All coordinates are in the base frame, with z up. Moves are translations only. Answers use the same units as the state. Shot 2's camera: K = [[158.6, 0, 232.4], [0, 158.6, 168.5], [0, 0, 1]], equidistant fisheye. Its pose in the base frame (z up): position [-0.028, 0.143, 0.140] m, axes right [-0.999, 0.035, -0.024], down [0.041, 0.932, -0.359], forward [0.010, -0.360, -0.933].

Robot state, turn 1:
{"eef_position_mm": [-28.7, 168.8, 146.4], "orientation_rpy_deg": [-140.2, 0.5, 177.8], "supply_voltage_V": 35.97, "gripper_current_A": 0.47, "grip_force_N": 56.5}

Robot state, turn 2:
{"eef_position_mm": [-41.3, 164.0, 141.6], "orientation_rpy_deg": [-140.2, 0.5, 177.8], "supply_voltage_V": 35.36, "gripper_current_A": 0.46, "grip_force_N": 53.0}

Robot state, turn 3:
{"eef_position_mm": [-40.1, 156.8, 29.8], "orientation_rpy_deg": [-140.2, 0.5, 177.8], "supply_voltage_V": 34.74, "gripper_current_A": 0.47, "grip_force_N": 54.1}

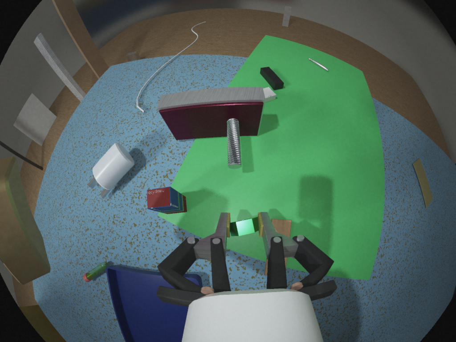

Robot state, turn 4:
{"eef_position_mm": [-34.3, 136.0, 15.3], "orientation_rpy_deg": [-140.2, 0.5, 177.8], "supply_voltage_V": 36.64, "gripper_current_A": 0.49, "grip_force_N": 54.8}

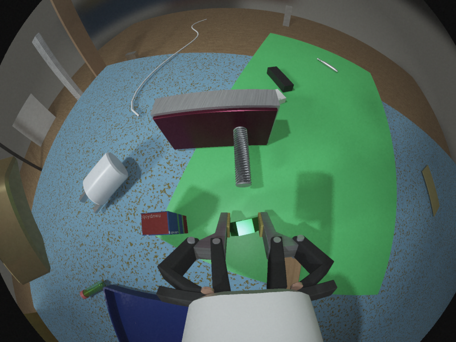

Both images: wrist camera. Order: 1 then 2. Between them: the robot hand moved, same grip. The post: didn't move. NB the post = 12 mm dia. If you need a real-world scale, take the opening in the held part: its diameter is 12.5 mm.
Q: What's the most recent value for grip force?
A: 54.8 N
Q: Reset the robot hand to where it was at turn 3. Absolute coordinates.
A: [-40.1, 156.8, 29.8]
